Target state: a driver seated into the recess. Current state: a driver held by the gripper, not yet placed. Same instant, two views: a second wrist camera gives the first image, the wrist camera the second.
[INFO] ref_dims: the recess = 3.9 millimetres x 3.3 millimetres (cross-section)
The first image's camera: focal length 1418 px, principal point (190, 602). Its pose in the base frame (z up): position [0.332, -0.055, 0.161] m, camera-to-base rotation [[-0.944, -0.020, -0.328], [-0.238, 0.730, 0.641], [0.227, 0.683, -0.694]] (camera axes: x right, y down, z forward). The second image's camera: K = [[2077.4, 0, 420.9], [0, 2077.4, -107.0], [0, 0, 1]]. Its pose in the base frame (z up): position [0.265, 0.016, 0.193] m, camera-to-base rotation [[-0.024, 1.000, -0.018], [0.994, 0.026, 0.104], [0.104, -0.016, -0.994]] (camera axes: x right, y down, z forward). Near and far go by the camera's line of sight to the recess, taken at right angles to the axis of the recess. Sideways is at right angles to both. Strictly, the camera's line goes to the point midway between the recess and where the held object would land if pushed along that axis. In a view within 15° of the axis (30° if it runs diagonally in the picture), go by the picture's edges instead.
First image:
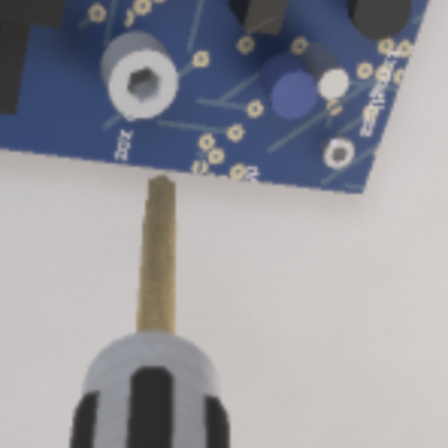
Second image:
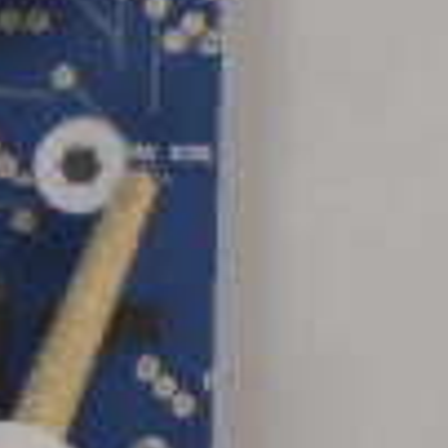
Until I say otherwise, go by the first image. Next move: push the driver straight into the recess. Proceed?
Not yet. Tilt the driver's rear end 8.1° right and 14.1° away from the camera, pivoting on its leading end. Roll it 3.2° clockwise, as seen from its rear end. Move the driver 2.9 mm right and 4.4 mm towards the camera. Then slide it straight in.

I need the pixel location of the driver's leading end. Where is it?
(161, 189)

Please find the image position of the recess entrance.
(143, 84)

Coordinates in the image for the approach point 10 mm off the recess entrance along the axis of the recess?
(162, 125)

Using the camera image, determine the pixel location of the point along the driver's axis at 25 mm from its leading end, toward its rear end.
(157, 278)

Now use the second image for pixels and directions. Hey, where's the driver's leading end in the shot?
(136, 186)

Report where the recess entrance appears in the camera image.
(79, 167)

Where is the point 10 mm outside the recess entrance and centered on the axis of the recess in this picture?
(72, 181)

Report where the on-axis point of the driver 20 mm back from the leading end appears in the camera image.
(93, 291)

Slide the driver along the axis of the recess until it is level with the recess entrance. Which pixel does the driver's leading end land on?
(141, 166)

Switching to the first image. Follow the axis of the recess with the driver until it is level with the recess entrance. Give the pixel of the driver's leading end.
(135, 130)

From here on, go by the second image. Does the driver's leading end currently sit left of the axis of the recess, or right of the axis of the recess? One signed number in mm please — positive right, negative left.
5.3

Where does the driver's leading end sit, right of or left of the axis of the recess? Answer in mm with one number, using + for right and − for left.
5.3
